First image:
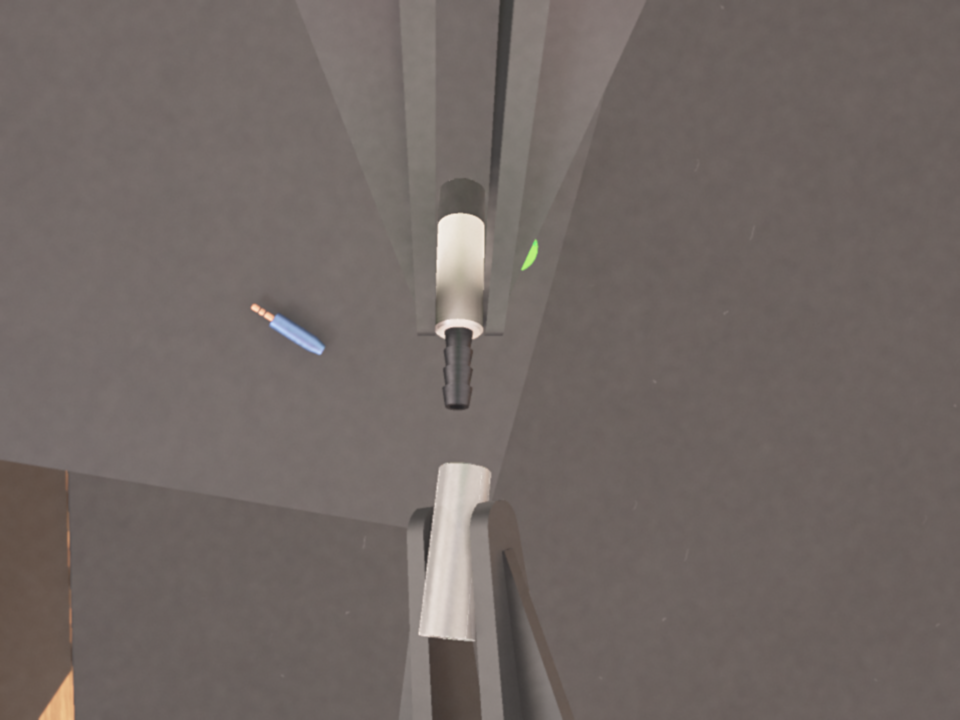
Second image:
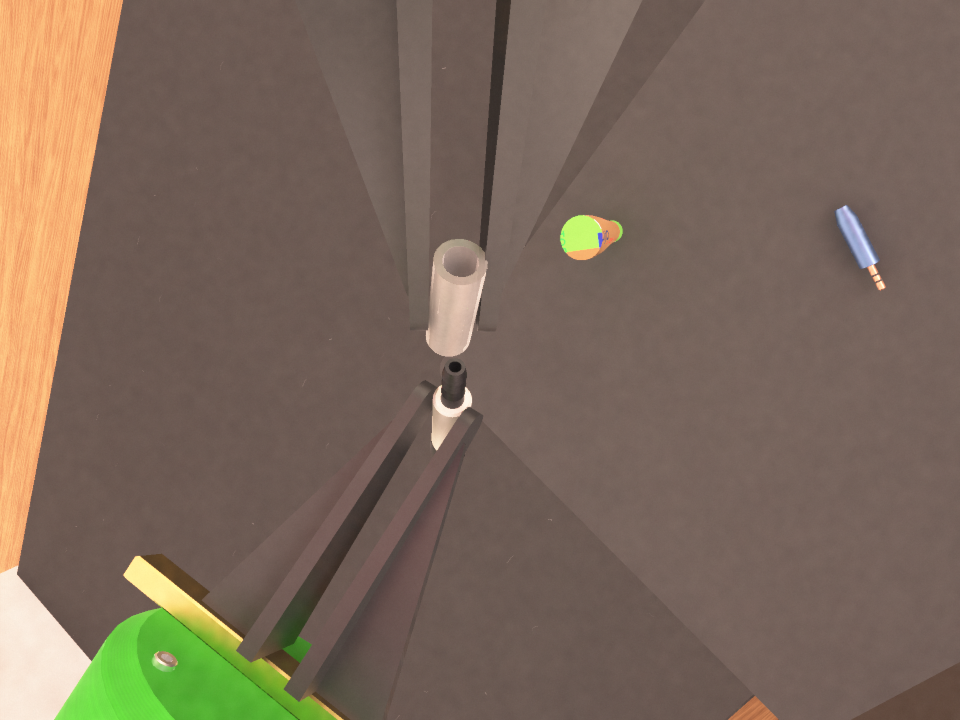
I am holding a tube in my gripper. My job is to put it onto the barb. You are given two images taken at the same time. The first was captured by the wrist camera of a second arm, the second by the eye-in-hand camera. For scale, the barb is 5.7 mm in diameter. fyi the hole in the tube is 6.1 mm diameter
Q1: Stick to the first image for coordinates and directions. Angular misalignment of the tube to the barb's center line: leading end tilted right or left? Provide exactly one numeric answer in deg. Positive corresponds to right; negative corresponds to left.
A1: 5

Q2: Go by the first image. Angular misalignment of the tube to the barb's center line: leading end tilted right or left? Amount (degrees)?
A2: Right, 5°

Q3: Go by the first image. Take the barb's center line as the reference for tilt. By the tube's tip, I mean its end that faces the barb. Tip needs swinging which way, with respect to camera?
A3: Toward the camera.

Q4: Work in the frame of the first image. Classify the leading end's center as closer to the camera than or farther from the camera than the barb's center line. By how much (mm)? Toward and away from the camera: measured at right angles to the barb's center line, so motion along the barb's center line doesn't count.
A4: Closer, 0.9 mm

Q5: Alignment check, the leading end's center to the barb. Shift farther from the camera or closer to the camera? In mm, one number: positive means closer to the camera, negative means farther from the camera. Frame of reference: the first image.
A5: -0.9
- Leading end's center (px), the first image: (465, 469)
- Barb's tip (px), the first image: (457, 406)
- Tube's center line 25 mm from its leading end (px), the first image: (449, 620)
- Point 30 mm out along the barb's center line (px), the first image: (452, 577)
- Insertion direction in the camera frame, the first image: [0.01, -0.93, 0.37]
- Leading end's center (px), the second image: (448, 337)
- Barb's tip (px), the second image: (455, 366)
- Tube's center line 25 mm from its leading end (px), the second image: (459, 270)
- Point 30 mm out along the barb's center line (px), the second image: (462, 284)
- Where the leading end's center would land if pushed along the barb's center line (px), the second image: (446, 366)
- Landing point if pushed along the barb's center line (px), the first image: (466, 405)
